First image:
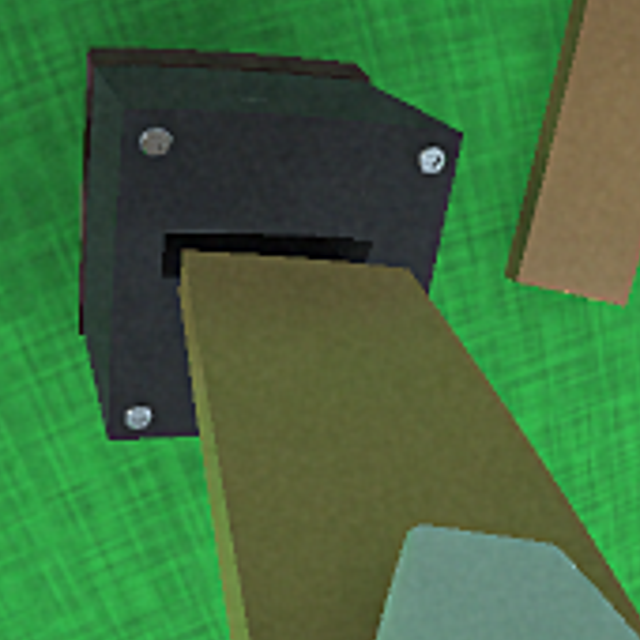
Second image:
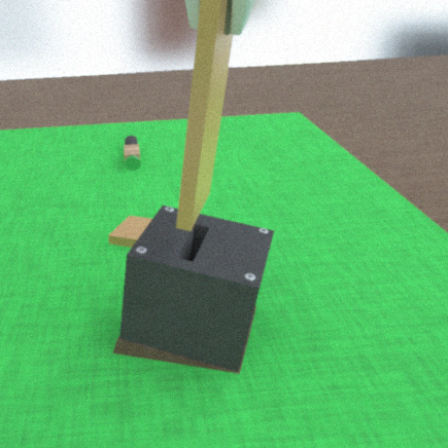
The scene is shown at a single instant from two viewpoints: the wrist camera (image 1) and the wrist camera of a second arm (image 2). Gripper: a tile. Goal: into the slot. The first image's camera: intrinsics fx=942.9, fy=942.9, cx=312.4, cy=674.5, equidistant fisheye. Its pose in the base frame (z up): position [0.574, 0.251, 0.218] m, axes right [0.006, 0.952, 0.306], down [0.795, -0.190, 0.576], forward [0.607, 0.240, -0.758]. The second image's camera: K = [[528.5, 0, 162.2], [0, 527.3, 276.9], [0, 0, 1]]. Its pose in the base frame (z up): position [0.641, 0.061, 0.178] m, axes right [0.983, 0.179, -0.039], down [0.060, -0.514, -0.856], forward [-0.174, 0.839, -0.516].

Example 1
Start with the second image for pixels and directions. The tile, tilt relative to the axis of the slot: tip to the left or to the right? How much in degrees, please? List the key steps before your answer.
Tip at (193, 209)
50 mm back along its center line: (206, 110)
If it were straight, that would be at (210, 105)
The difference has a component of 2.4 px to the left
At about 2.35 px/mm, that's 2.4 / 2.35 = 1.0 mm
Its tail end leans asin(1.0 / 50) = 1° that way, so its tip points to the right
=> right, 1 degree

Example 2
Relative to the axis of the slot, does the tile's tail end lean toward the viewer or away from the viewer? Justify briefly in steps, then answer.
Tip at (193, 209)
50 mm back along its center line: (206, 110)
If it were straight, that would be at (210, 105)
The difference has a component of 3.9 px toward the viewer
At about 0.64 px/mm, that's 3.9 / 0.64 = 6.1 mm
Its tail end leans asin(6.1 / 50) = 7° that way, so its tip points away from the viewer
=> toward
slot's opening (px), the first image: (268, 256)
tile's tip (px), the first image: (295, 277)
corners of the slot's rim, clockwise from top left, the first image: (164, 233), (372, 239), (364, 280), (161, 277)
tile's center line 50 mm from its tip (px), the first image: (361, 431)
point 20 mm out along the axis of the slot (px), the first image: (300, 298)
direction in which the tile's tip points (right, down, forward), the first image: [-0.17, -0.70, 0.69]
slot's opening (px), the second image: (193, 241)
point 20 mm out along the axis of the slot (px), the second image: (199, 205)
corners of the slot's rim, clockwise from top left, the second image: (194, 224), (209, 227), (192, 261), (176, 257)
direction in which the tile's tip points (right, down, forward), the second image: [-0.07, 0.76, 0.65]
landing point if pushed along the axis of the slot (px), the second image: (188, 240)
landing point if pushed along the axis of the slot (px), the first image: (268, 243)

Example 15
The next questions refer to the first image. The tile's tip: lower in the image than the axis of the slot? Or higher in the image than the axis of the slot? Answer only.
higher

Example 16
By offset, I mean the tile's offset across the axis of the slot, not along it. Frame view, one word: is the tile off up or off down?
up

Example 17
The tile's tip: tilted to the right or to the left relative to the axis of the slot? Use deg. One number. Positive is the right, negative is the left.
+7
